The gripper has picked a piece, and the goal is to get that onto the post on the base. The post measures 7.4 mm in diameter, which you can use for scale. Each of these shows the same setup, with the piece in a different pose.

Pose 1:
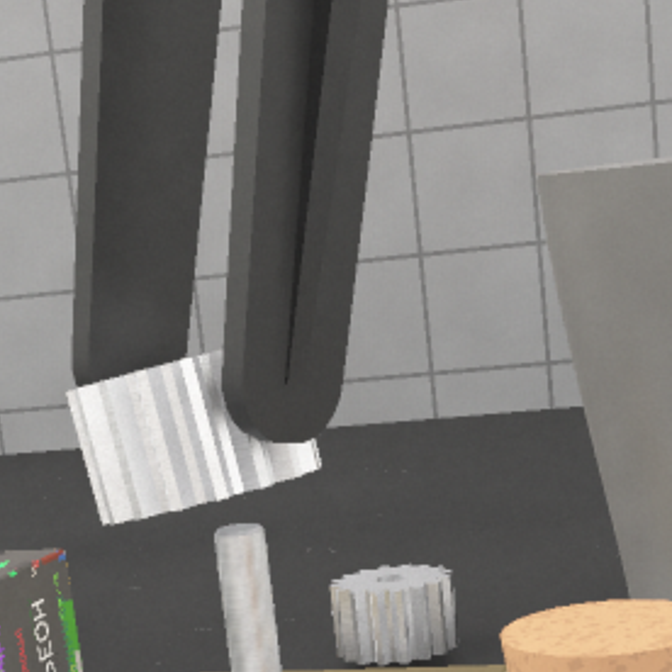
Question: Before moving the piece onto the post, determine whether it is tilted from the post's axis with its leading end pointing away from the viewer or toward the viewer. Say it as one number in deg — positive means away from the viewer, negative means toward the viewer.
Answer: -6

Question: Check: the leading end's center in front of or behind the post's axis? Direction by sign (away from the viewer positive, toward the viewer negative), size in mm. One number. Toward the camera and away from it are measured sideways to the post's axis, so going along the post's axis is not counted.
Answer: 1
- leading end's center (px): (212, 495)

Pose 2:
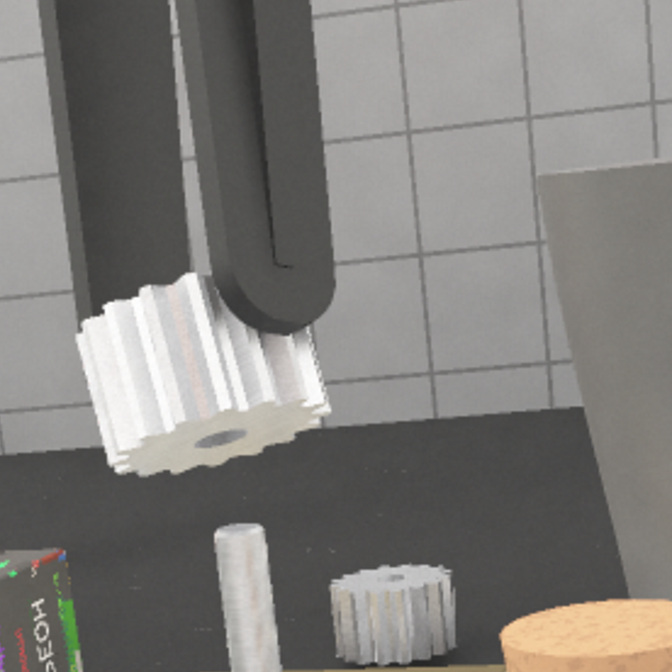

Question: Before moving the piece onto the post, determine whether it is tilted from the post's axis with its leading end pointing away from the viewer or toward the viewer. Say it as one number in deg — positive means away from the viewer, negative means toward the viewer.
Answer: -21

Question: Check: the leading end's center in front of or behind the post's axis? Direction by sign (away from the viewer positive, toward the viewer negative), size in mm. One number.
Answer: 1
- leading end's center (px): (220, 438)

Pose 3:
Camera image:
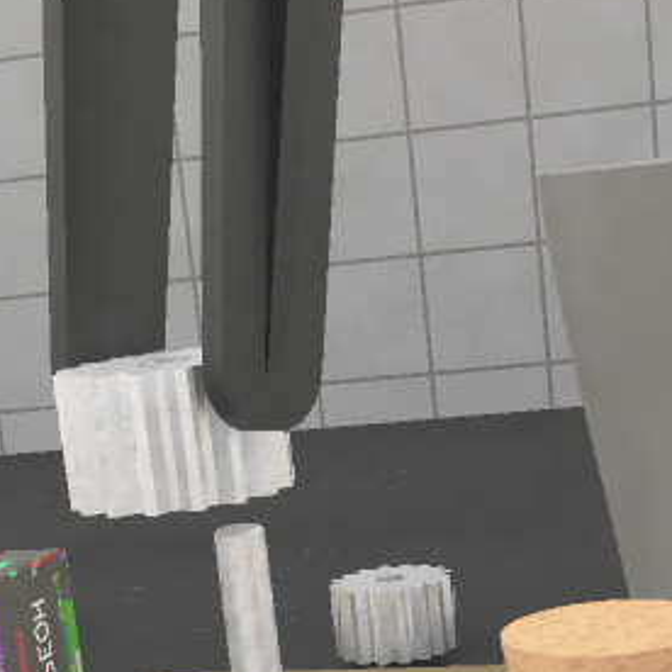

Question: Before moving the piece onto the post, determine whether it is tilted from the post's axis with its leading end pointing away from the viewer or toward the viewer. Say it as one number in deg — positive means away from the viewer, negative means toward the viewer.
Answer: 0

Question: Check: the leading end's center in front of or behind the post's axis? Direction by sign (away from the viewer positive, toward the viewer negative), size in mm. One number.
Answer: 4
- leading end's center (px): (183, 494)

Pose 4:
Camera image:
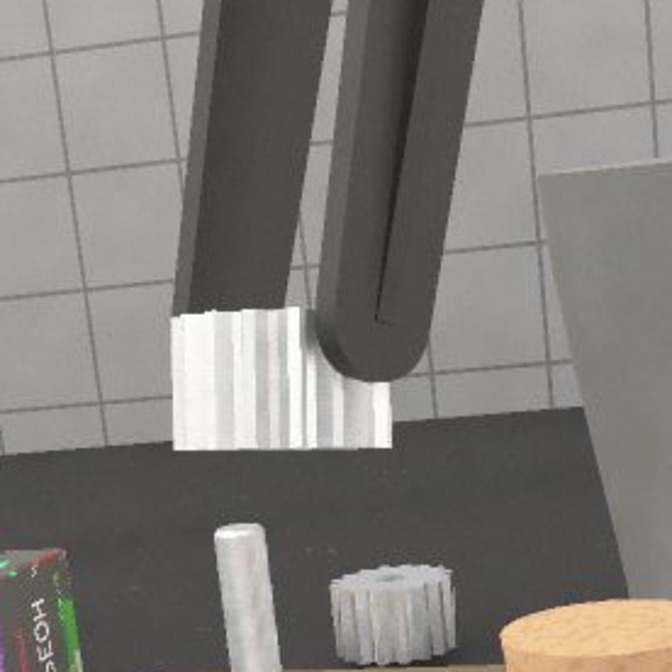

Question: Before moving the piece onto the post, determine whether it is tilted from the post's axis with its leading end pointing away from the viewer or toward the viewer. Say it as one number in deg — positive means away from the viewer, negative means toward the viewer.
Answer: -9

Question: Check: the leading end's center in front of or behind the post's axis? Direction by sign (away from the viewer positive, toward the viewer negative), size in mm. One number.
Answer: 13
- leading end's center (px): (283, 448)

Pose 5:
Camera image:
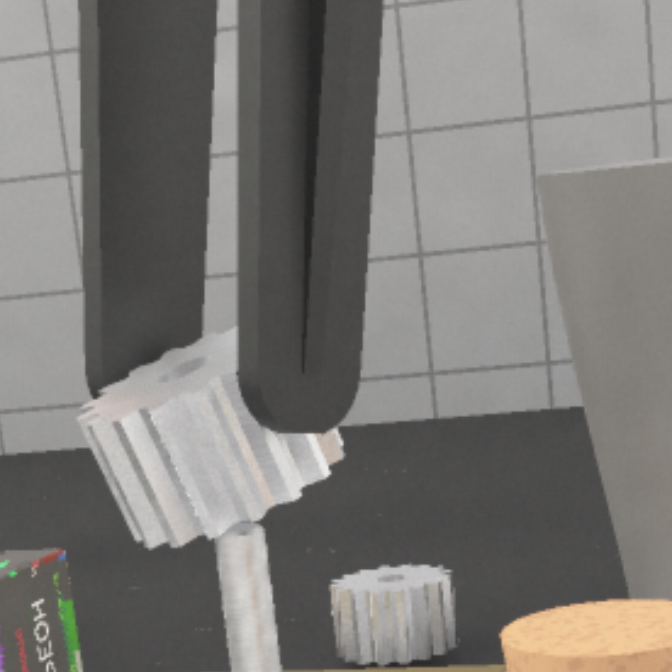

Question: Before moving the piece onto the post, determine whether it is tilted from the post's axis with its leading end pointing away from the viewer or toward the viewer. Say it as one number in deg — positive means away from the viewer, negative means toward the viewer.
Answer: 7

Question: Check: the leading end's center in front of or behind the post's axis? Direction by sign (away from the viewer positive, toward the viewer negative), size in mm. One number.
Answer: -1
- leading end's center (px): (239, 492)

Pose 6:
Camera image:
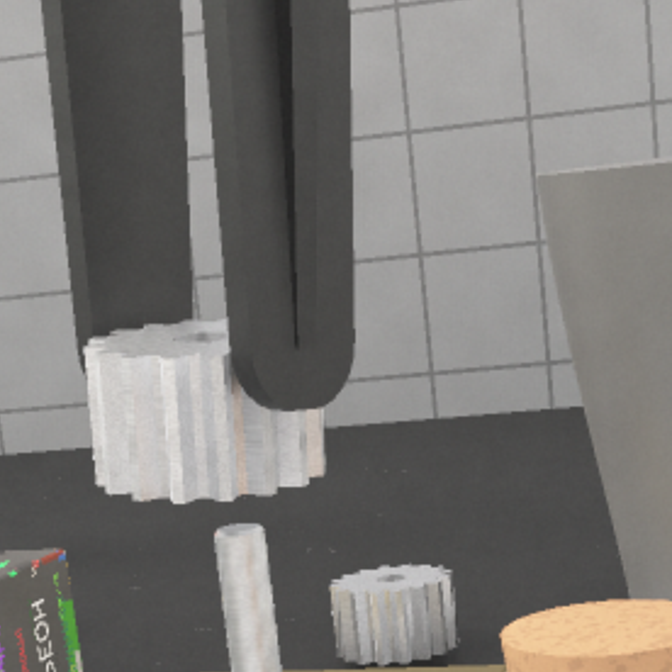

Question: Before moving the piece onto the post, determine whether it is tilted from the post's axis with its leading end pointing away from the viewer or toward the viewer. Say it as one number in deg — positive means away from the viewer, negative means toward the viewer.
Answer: 5

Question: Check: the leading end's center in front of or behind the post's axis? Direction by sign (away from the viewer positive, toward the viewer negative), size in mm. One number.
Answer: -2
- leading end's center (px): (211, 473)

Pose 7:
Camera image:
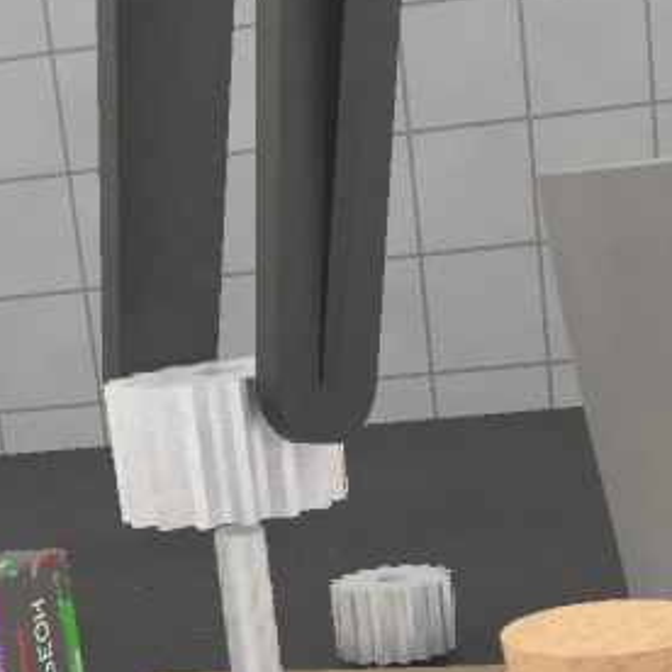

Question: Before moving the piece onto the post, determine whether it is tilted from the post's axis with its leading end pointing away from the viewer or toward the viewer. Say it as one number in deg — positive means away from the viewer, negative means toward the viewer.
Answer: 0

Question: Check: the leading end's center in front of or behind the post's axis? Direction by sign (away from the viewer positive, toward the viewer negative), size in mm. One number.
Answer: 0
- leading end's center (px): (235, 505)

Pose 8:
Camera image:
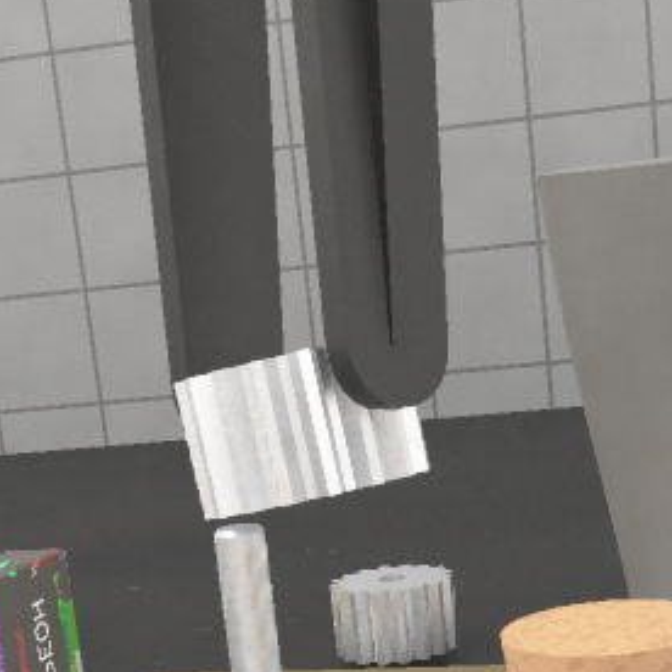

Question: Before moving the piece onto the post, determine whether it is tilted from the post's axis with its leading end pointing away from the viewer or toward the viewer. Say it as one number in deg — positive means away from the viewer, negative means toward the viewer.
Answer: -7

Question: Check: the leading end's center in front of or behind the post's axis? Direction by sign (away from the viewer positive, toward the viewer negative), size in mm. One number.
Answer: -5
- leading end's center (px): (318, 493)
